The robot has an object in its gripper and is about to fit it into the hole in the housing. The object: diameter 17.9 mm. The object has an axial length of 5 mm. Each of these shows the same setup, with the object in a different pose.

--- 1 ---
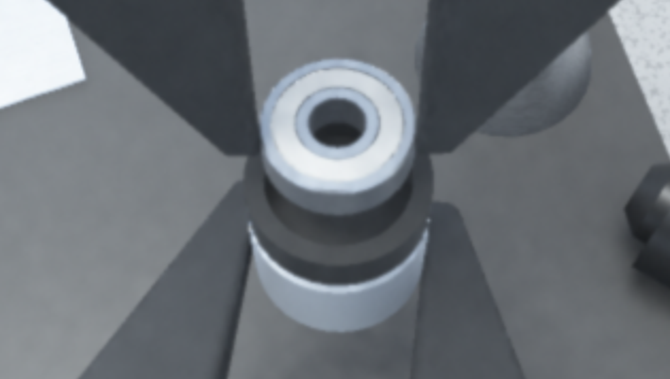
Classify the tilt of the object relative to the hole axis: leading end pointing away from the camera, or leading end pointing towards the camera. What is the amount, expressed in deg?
0°

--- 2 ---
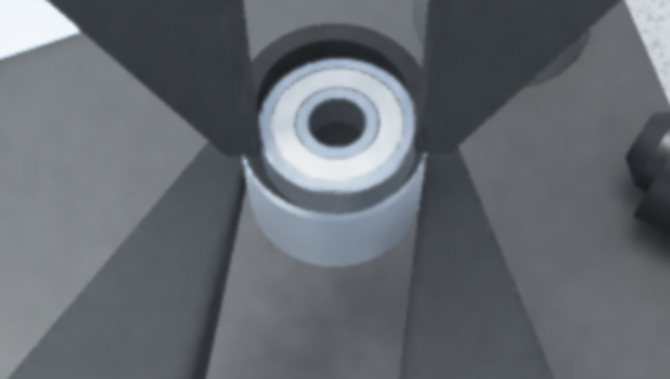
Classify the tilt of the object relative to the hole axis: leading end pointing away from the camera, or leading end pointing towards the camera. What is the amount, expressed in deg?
1° towards

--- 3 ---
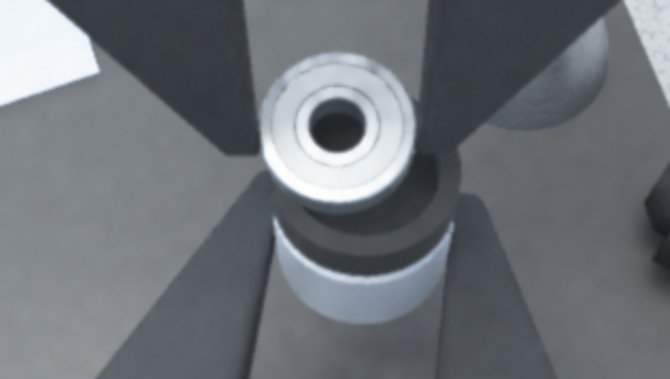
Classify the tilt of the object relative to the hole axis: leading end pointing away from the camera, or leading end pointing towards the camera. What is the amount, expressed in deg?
13° away

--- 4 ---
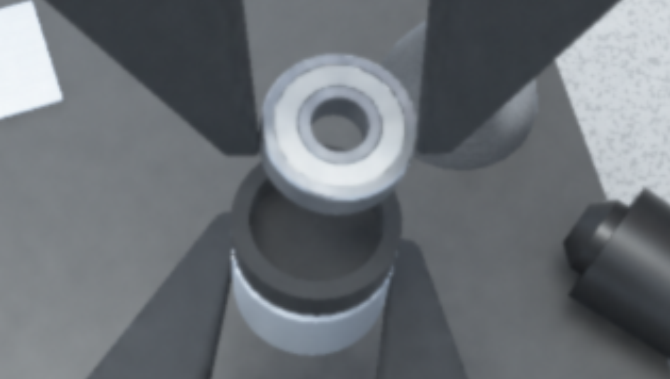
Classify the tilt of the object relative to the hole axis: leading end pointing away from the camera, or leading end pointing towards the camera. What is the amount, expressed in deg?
8° away

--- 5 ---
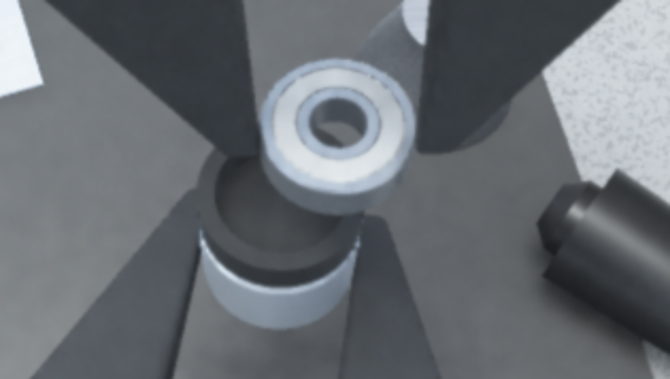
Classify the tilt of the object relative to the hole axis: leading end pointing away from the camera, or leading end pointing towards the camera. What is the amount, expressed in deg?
0°

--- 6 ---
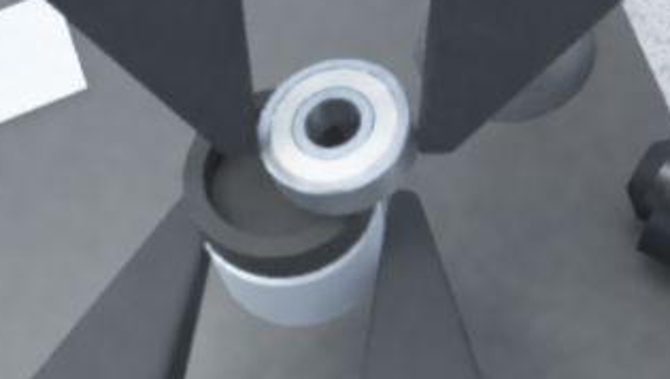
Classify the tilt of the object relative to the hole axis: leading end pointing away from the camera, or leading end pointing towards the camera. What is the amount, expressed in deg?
2° towards

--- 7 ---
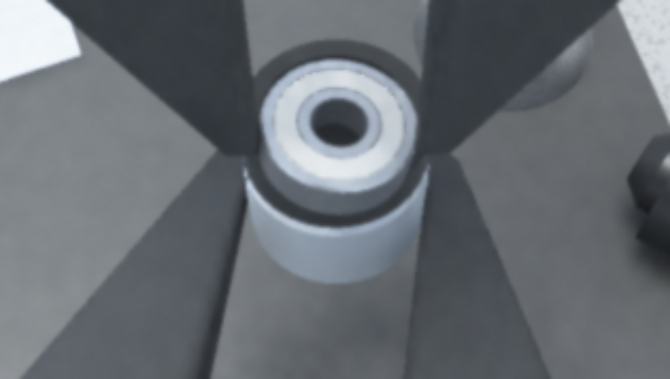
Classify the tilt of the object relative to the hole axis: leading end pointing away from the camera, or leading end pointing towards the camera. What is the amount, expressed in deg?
0°

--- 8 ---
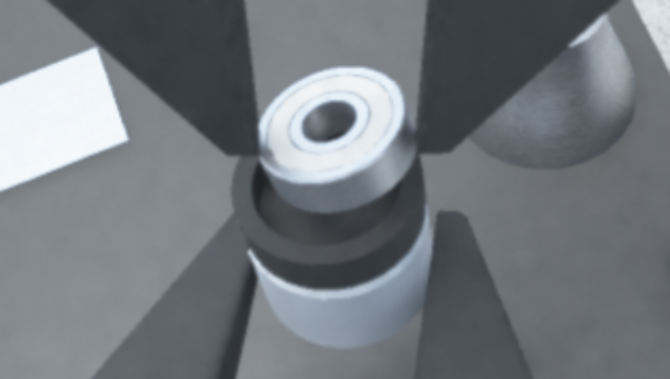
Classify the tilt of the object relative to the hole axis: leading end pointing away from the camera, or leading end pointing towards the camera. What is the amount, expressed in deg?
9° towards
